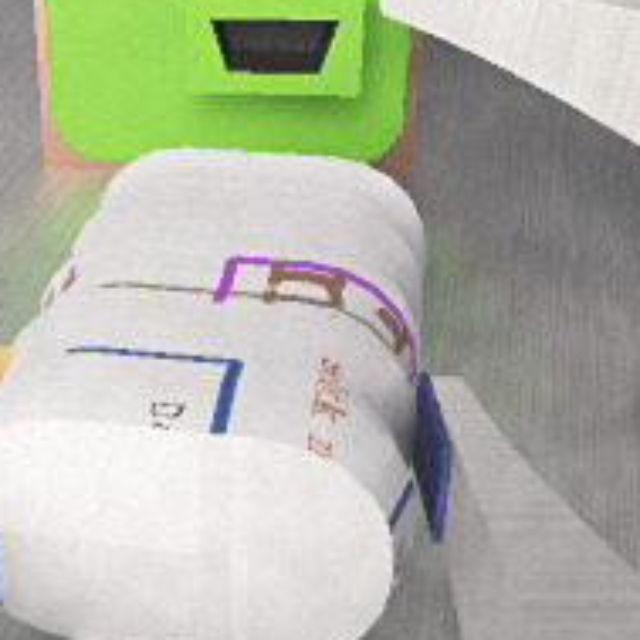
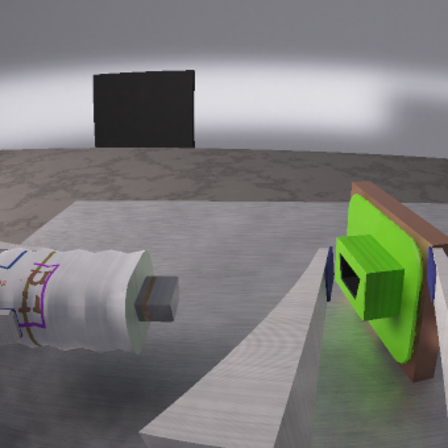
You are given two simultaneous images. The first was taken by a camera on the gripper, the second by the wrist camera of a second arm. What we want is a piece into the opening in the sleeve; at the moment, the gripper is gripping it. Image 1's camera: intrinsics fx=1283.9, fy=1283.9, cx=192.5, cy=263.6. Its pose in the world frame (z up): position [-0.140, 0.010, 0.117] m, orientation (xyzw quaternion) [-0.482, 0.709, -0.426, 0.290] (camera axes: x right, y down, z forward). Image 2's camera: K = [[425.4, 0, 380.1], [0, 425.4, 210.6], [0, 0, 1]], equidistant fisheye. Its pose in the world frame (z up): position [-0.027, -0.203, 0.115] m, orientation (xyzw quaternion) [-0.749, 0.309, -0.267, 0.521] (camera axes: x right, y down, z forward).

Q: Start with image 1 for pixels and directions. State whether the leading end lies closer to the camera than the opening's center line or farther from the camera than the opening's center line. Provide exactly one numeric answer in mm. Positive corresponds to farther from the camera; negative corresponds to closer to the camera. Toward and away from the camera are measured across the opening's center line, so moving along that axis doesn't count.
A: 3.0
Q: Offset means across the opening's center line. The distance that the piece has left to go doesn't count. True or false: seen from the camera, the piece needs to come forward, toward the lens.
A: True
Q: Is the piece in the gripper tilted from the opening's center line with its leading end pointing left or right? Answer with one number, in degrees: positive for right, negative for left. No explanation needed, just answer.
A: 6
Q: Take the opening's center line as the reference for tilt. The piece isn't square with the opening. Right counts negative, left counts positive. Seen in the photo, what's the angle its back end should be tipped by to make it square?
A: -6°
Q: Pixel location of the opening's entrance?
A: (273, 46)
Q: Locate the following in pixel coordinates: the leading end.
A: (269, 209)
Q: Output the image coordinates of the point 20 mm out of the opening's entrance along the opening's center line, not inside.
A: (272, 81)
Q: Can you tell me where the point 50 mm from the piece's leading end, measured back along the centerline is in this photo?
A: (217, 379)
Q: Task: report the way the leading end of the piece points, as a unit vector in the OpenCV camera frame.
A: [0.18, -0.44, 0.88]
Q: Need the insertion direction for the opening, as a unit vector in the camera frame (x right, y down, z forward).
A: [0.06, -0.47, 0.88]
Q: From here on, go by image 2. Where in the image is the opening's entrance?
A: (348, 277)
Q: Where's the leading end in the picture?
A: (175, 300)
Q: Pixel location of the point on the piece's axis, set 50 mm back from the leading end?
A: (58, 296)
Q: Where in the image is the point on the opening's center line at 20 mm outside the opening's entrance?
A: (300, 282)
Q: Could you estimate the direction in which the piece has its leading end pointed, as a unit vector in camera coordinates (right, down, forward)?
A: [0.95, 0.00, 0.30]
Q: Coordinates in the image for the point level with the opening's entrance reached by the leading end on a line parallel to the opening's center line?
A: (348, 283)
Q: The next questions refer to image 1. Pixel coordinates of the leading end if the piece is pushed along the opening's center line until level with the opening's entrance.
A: (273, 61)
